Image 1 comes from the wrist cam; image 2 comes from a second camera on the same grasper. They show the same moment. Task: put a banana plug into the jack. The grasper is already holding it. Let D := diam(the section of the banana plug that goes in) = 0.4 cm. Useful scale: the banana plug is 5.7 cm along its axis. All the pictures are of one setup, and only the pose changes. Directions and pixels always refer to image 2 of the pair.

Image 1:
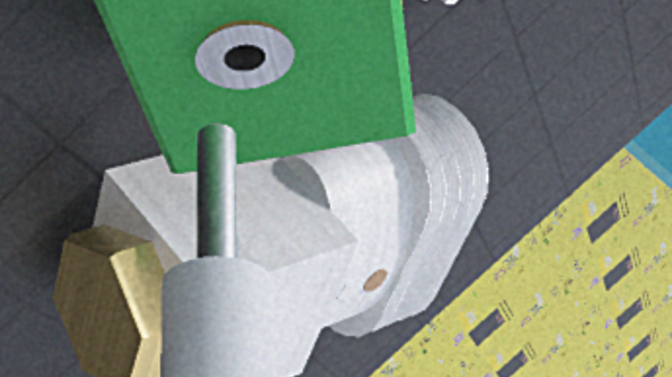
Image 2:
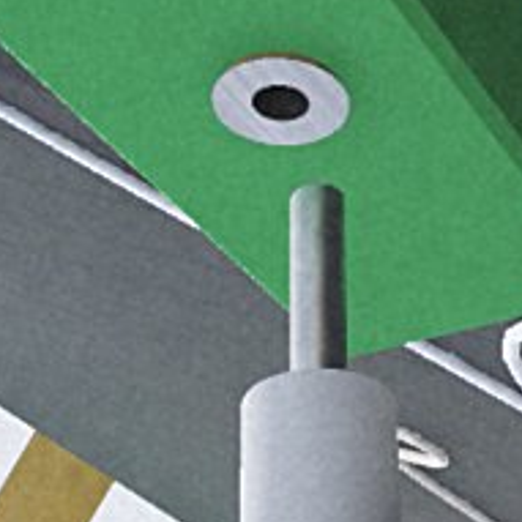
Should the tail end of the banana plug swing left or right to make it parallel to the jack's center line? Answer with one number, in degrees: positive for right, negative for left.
-3

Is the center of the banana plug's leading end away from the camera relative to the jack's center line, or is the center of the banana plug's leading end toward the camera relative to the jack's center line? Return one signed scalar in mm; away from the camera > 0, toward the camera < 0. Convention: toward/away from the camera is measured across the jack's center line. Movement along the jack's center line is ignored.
-1.4

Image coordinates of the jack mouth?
(280, 102)

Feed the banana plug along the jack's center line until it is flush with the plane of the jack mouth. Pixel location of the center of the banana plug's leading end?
(323, 93)

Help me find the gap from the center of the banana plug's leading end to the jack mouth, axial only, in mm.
9.0 mm

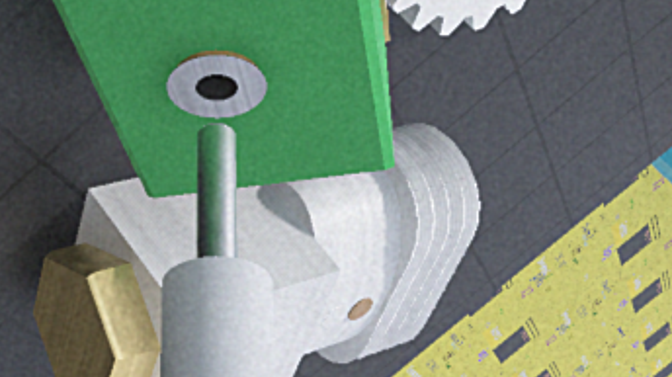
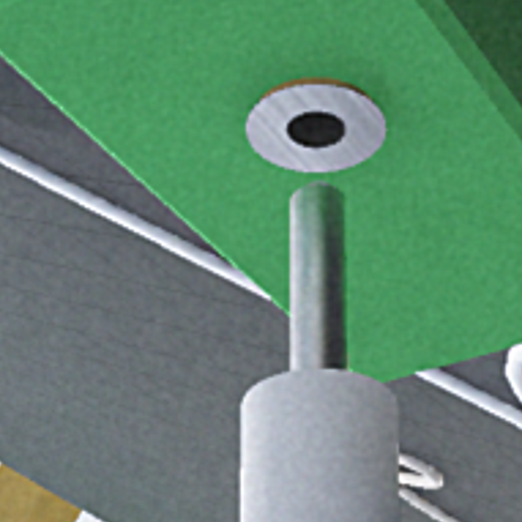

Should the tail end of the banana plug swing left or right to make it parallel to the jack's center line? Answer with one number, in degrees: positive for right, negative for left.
0

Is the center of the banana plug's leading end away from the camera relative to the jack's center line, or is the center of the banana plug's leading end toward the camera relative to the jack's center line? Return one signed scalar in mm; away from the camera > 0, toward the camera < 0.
0.1

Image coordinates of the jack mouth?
(316, 129)

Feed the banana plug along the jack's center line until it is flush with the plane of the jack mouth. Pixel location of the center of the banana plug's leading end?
(318, 130)

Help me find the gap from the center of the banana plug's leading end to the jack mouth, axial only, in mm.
5.7 mm
